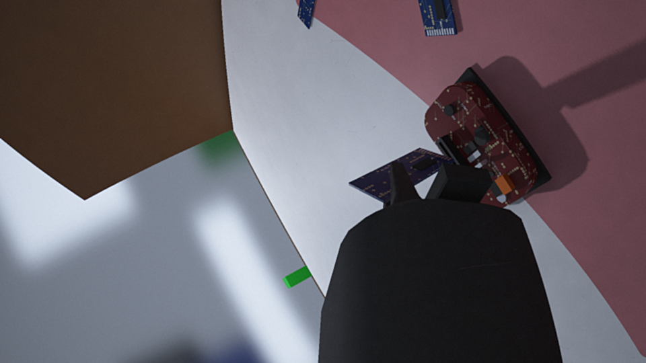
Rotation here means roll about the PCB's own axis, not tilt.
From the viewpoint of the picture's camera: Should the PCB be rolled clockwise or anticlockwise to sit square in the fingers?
Clockwise
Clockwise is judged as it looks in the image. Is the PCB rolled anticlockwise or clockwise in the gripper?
Anticlockwise
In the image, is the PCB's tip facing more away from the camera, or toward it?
Away
